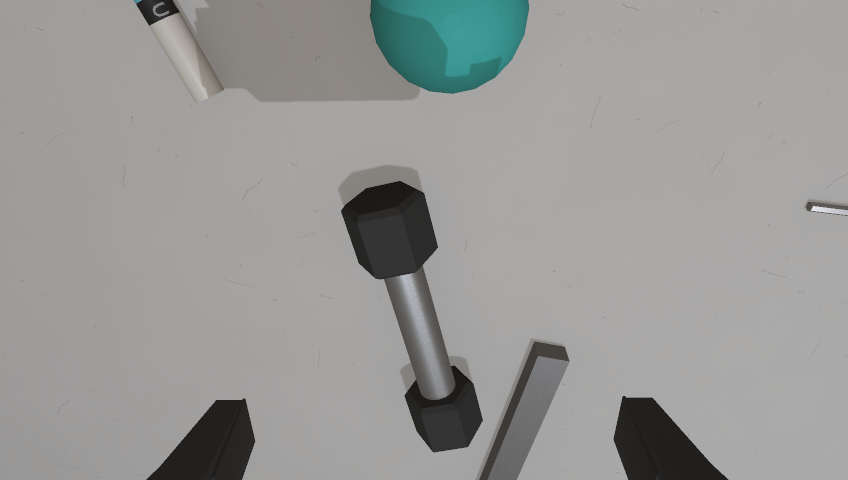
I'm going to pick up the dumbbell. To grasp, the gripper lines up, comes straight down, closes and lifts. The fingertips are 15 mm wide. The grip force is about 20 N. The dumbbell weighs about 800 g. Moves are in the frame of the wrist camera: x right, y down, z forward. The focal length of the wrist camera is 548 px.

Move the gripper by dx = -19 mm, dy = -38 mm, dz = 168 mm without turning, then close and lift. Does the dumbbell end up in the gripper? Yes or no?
No

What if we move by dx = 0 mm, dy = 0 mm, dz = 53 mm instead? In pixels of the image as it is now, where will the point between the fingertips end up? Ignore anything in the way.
(430, 369)

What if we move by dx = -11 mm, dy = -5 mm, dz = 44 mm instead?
(398, 361)

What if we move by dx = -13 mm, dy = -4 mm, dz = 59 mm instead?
(395, 355)

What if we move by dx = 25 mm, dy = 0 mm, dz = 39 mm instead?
(508, 379)

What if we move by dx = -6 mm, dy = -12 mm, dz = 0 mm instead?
(408, 373)

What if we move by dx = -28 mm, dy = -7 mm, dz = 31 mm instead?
(342, 364)

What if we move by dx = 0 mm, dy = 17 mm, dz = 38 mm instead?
(431, 432)
